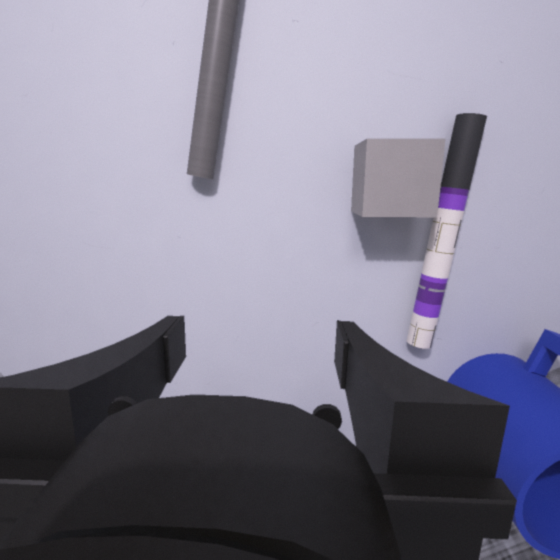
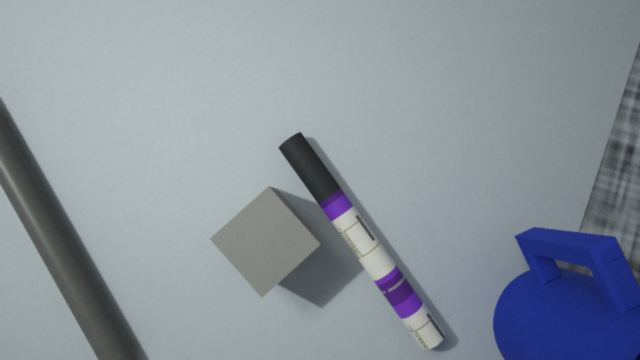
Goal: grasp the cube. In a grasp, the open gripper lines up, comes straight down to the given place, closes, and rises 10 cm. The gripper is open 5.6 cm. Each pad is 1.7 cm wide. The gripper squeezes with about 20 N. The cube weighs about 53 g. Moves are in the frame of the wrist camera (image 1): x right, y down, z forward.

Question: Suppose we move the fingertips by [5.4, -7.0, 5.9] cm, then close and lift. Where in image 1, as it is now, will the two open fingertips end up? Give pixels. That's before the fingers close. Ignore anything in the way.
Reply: [315, 188] and [421, 190]

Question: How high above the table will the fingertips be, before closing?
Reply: 3.4 cm

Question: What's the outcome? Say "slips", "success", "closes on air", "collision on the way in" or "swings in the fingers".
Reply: collision on the way in
